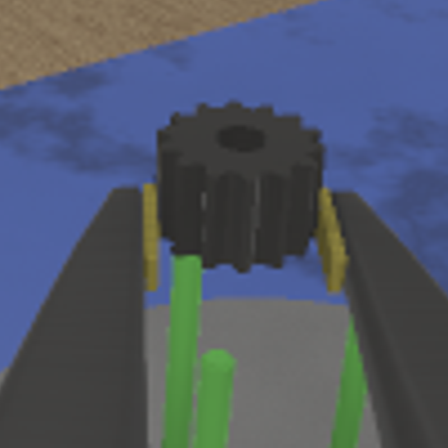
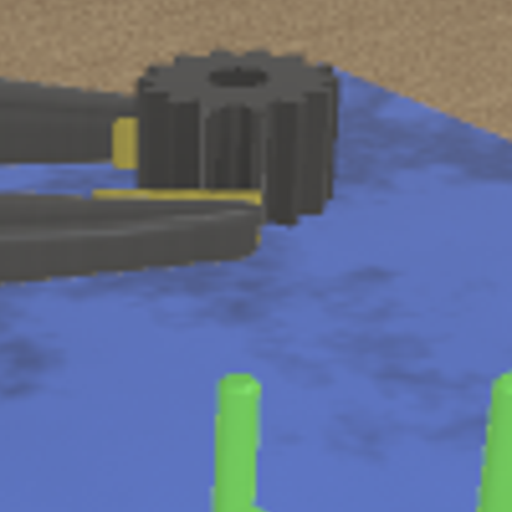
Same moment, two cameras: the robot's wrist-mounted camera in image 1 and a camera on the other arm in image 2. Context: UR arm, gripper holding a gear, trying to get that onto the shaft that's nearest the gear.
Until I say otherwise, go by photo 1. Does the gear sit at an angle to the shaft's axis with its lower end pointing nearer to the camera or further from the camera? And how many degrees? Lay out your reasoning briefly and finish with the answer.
If it were straight, the gear would be seen about 58° from end-on
It's seen about 58° from end-on
Its tail end leans 58 - 58 = 0°
Answer: 0 degrees
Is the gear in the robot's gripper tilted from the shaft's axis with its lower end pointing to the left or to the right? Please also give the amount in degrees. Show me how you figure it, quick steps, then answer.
Lower end at (234, 228)
10 mm back along its center line: (239, 164)
If it were straight, that would be at (239, 164)
The difference has a component of 0.0 px to the right
At about 7.43 px/mm, that's 0.0 / 7.43 = 0.0 mm
Its tail end leans asin(0.0 / 10) = 0° that way
Answer: 0 degrees
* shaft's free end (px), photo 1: (217, 357)
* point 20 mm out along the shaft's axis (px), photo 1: (227, 244)
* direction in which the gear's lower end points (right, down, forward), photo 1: [-0.01, 0.90, 0.43]
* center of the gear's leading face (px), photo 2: (233, 197)
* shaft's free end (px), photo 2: (239, 379)
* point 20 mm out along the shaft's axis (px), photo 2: (245, 225)
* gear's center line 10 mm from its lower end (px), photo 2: (236, 112)
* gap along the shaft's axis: 23.7 mm
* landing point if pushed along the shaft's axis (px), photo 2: (226, 381)
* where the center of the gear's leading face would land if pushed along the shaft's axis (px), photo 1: (223, 363)
